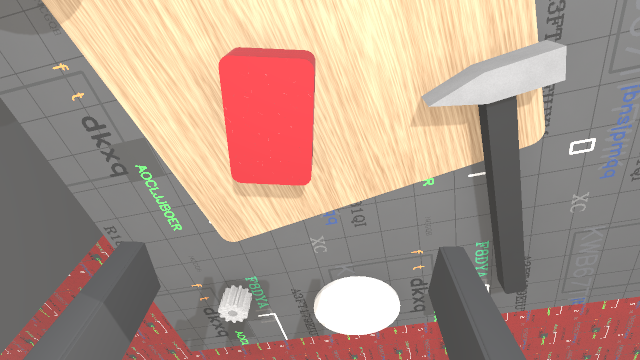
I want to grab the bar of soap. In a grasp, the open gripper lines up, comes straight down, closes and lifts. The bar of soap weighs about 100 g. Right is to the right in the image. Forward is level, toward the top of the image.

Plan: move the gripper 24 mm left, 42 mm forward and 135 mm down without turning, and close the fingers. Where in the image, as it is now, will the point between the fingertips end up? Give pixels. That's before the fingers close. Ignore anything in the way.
[269, 44]

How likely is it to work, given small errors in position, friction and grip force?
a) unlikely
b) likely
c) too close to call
c
